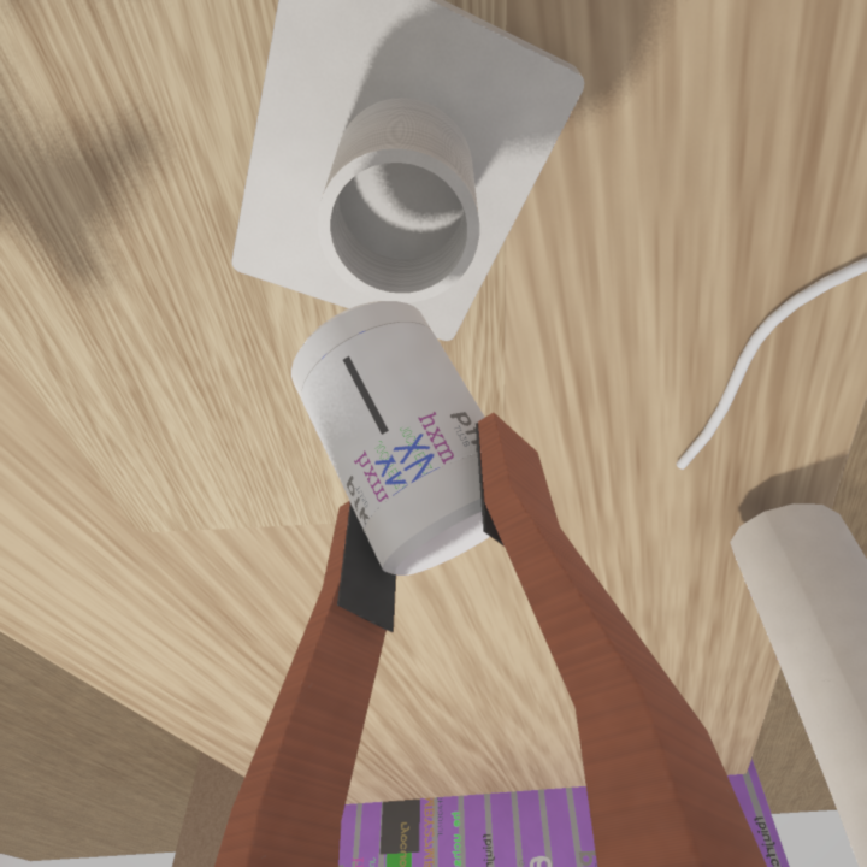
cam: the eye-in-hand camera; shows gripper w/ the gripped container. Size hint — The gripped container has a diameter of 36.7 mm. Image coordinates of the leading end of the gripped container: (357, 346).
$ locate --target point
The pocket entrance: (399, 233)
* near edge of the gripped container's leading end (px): (370, 302)
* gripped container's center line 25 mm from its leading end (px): (400, 426)
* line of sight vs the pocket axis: 26°
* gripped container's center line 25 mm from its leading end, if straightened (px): (347, 413)
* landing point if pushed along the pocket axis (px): (368, 275)
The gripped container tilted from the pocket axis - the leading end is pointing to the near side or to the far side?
near side
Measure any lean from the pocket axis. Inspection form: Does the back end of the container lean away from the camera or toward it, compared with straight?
The back end leans 16° away from the camera.
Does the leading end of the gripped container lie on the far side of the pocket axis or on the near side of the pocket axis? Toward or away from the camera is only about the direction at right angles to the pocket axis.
far side
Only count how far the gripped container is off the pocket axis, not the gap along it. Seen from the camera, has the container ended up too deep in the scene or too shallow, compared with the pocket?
Too deep
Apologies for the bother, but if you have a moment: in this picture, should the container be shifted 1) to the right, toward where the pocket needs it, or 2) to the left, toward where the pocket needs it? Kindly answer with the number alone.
1
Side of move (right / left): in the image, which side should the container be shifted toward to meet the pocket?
Right
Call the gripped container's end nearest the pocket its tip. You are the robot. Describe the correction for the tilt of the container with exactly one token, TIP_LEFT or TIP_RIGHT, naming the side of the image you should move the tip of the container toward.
TIP_RIGHT
